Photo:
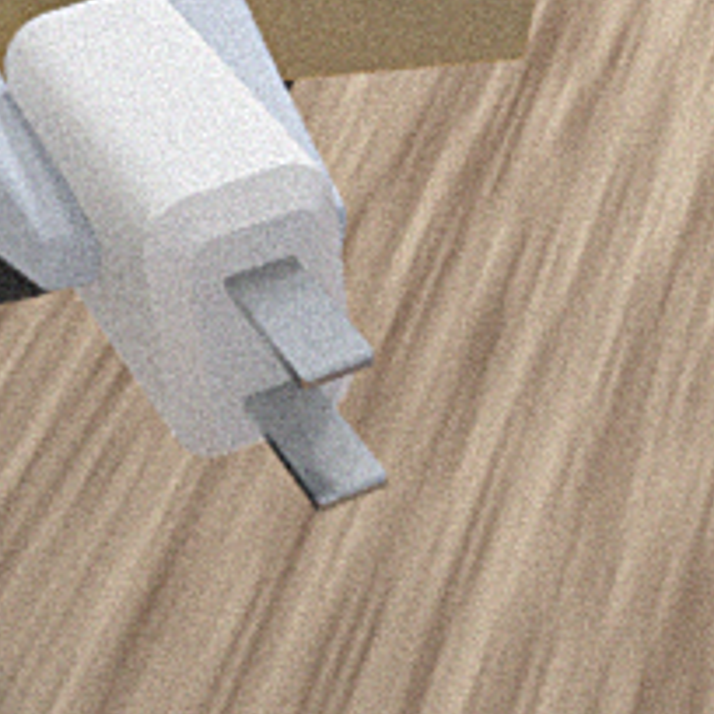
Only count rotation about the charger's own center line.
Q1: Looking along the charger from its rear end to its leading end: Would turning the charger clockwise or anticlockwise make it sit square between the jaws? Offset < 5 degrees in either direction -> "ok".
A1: Anticlockwise
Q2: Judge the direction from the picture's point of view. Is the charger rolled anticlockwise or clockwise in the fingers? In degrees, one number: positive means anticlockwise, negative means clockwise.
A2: 14
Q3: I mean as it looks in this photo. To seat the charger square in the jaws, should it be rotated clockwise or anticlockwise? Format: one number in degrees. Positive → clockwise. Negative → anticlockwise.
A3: 14
